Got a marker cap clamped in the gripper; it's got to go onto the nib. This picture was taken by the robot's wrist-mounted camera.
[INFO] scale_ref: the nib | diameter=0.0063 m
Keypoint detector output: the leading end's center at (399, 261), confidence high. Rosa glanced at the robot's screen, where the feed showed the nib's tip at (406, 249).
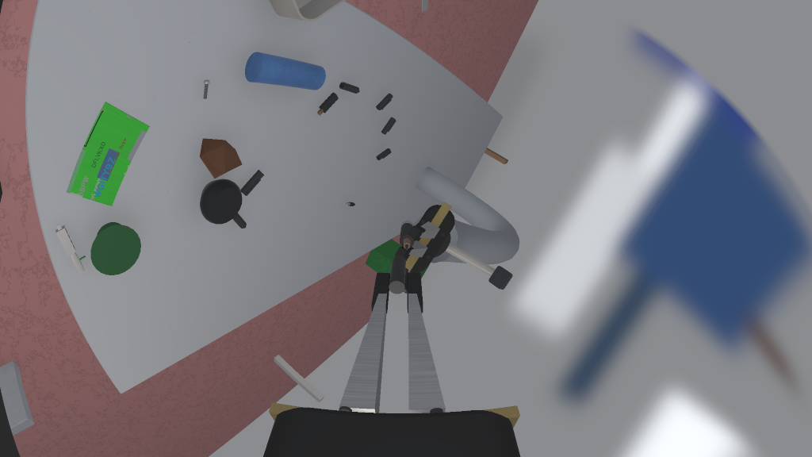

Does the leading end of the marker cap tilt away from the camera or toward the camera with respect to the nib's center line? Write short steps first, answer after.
Leading end at (399, 261)
30 mm back along its center line: (397, 282)
If it were straight, that would be at (397, 276)
The difference has a component of 6.4 px away from the camera
At about 1.32 px/mm, that's 6.4 / 1.32 = 4.8 mm
Its tail end leans asin(4.8 / 30) = 9° that way, so its leading end points toward the camera
So: toward

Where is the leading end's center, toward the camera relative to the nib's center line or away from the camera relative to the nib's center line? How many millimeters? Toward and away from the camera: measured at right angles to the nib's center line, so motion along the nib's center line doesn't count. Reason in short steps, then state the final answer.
Leading end at (399, 261), nib at (406, 249)
Gap along the axis ≈ 15.3 mm
Pushed straight on, it lands at (399, 254)
Its miss has a component of 6.1 px away from the camera
Scale that way ≈ 1.14 px/mm
Offset = 6.1 / 1.14 = 5.4 mm
So: 5.4 mm away

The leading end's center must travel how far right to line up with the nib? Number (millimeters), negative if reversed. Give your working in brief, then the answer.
Leading end at (399, 261), nib at (406, 249)
Gap along the axis ≈ 15.3 mm
Pushed straight on, it lands at (399, 254)
Its miss has a component of 6.6 px left
Scale that way ≈ 1.21 px/mm
Offset = 6.6 / 1.21 = 5.5 mm
So: 5.5

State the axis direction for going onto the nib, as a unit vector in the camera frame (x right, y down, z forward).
[0.01, -0.24, 0.97]

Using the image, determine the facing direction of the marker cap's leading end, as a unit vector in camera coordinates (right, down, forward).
[0.02, -0.39, 0.92]

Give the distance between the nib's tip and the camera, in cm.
24.2 cm
